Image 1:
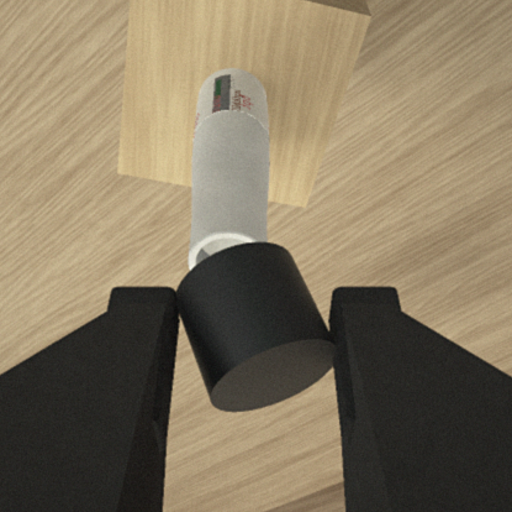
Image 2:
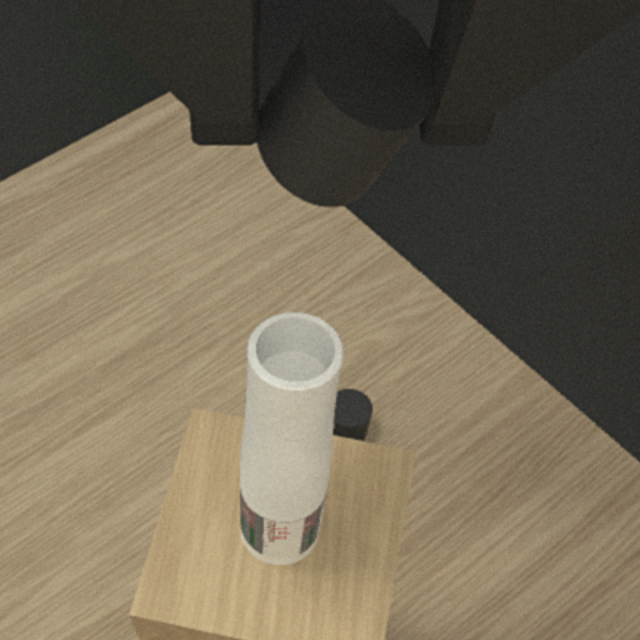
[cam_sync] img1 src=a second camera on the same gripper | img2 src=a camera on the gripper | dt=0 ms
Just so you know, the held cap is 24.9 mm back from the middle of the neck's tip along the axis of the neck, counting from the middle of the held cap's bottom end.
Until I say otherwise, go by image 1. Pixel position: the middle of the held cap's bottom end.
(234, 282)
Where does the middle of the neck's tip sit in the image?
(228, 264)
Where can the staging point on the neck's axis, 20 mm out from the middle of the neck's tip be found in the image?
(226, 335)
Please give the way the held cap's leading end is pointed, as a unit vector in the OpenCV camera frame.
[-0.35, -0.81, 0.47]
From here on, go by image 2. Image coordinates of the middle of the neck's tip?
(295, 349)
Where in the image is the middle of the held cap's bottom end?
(315, 147)
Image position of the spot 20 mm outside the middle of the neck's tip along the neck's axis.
(303, 261)
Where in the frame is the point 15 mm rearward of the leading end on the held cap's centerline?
(362, 74)
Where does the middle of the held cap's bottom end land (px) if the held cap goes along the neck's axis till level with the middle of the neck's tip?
(304, 269)
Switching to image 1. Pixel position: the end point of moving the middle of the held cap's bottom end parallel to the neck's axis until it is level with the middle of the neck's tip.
(236, 191)
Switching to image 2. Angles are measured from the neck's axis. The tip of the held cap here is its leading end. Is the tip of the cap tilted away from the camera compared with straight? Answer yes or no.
yes
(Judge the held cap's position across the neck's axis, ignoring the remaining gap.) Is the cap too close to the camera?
No.
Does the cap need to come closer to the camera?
Yes.
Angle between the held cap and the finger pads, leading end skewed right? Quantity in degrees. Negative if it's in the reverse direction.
-20.4
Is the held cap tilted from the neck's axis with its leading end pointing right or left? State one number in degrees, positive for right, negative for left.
-20.9
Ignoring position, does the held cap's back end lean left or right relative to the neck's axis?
right
